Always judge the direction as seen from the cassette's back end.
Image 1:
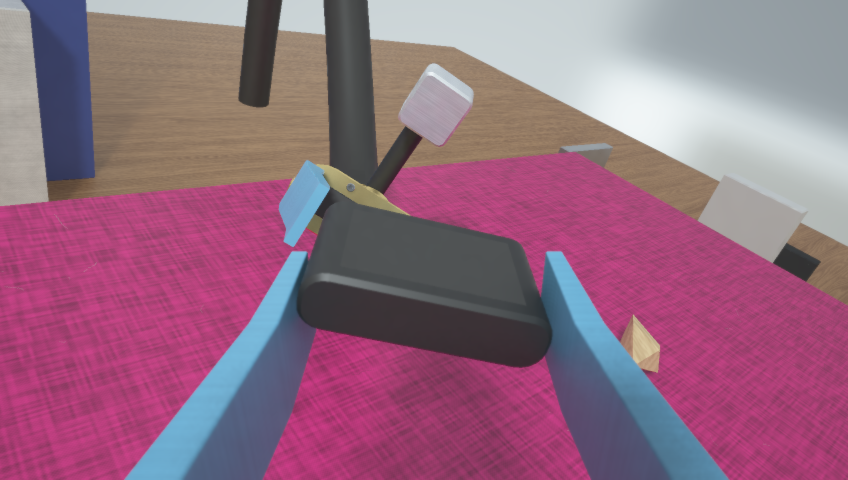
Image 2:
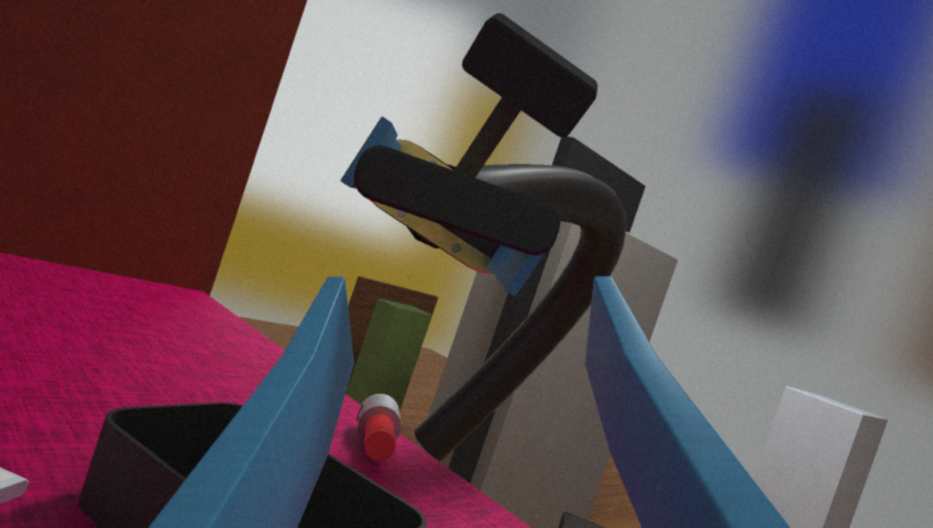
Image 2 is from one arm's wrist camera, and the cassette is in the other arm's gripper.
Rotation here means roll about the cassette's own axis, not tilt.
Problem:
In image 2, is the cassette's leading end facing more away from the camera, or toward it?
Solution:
toward
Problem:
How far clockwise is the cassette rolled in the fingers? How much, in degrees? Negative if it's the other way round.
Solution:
15
